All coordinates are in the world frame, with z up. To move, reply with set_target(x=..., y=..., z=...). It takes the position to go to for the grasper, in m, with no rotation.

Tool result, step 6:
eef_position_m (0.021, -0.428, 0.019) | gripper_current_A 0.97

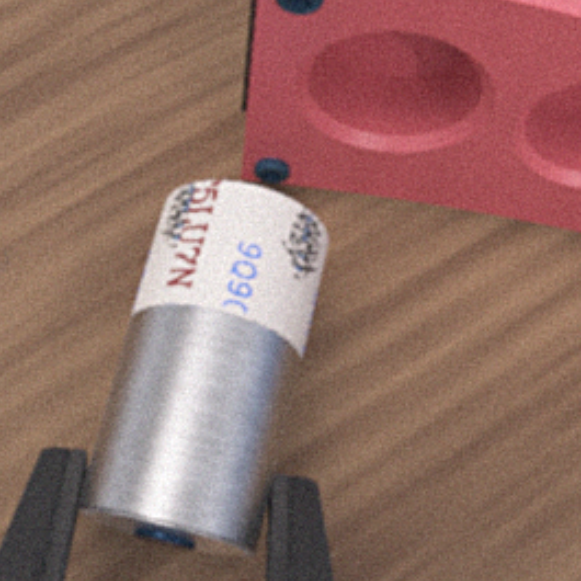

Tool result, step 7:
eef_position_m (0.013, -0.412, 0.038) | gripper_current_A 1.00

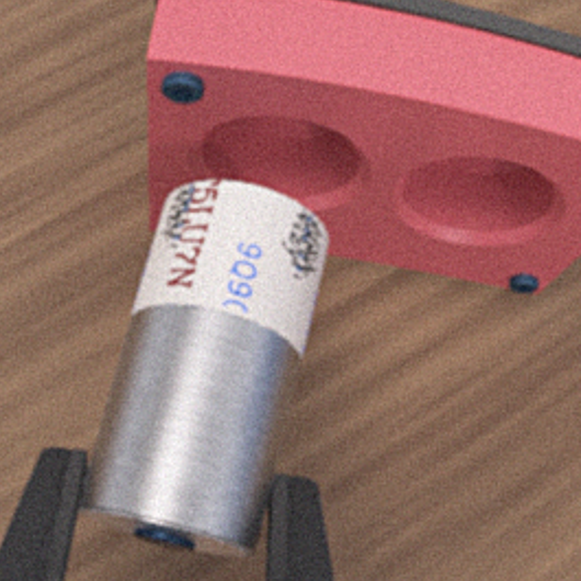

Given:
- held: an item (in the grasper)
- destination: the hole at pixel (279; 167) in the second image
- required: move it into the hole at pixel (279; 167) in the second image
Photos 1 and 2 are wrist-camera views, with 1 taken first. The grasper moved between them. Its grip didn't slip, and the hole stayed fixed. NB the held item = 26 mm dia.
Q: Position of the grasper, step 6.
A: (0.021, -0.428, 0.019)
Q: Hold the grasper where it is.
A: set_target(x=0.013, y=-0.412, z=0.038)
